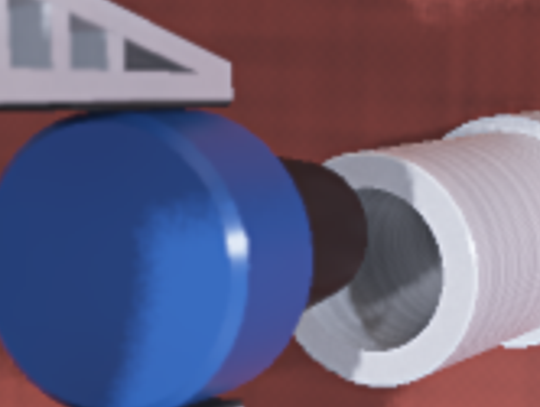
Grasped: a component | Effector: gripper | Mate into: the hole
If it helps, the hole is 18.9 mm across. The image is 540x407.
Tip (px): (303, 231)
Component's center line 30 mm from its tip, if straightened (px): (125, 271)
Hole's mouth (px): (369, 270)
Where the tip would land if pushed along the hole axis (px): (388, 212)
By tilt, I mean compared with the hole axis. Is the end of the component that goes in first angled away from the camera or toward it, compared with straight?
away
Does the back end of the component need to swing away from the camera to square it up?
Yes
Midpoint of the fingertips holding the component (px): (181, 253)
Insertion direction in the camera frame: [0.43, -0.10, 0.90]
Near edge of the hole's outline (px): (440, 252)
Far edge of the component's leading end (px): (243, 247)
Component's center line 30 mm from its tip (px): (149, 258)
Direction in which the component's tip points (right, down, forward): [0.35, -0.06, 0.93]
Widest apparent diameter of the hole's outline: 166 px
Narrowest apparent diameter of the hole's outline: 142 px
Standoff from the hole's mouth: 18 mm
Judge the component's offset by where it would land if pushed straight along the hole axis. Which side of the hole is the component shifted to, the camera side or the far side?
The camera side, 4 mm.
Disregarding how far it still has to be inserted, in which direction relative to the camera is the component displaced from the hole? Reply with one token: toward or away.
toward
